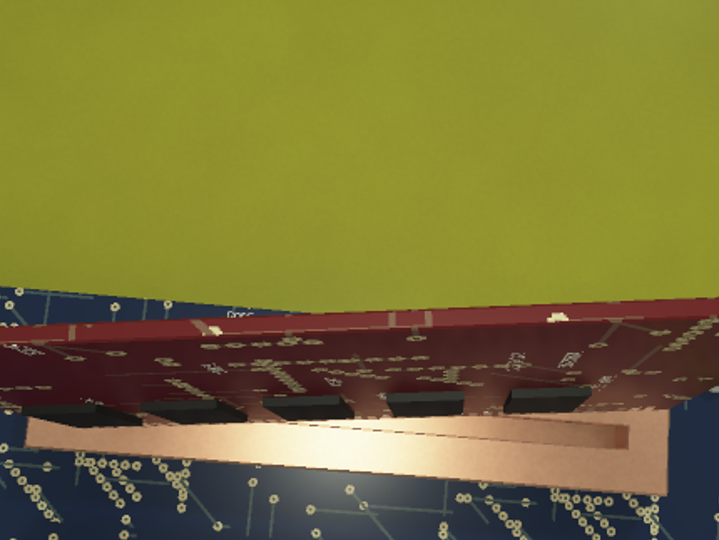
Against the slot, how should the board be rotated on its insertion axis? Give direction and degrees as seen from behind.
Clockwise 6°
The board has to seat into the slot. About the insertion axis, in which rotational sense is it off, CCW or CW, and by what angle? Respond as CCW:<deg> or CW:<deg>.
CCW:6
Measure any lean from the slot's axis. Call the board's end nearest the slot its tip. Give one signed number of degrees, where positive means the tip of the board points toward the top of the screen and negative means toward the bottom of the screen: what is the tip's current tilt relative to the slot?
-5
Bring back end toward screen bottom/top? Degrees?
Toward screen bottom, 5°
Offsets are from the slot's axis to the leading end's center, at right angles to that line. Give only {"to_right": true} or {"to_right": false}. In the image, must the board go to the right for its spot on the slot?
{"to_right": false}
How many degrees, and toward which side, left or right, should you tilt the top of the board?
7 degrees, right
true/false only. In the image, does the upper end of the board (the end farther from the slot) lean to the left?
true
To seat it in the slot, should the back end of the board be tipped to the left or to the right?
right
